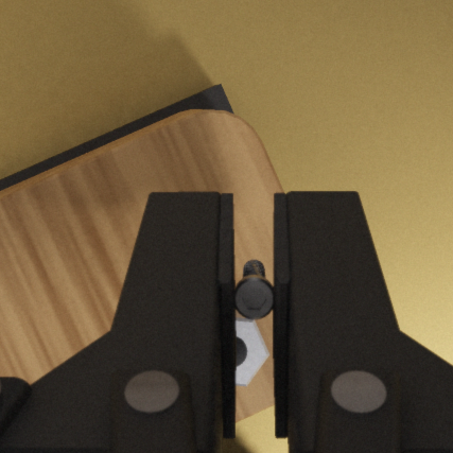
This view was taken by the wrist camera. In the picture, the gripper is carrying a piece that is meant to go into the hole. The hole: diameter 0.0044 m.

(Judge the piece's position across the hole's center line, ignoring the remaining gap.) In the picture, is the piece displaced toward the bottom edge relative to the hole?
No
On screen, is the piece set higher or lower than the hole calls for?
higher
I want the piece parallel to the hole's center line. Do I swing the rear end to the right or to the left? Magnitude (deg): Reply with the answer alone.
right, 7°
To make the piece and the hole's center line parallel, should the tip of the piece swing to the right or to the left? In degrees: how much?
left, 7°
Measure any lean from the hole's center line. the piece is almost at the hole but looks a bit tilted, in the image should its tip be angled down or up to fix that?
its tip should be angled up.
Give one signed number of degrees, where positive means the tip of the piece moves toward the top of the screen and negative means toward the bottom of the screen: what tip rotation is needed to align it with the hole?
2
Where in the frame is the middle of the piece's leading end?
(254, 270)
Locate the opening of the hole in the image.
(231, 351)
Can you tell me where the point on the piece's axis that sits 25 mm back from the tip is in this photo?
(254, 298)
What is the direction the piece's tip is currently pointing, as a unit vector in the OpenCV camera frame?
[0.03, 0.00, 1.00]
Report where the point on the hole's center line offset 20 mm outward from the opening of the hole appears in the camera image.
(247, 393)
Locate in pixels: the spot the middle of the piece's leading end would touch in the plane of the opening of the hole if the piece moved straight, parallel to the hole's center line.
(253, 269)
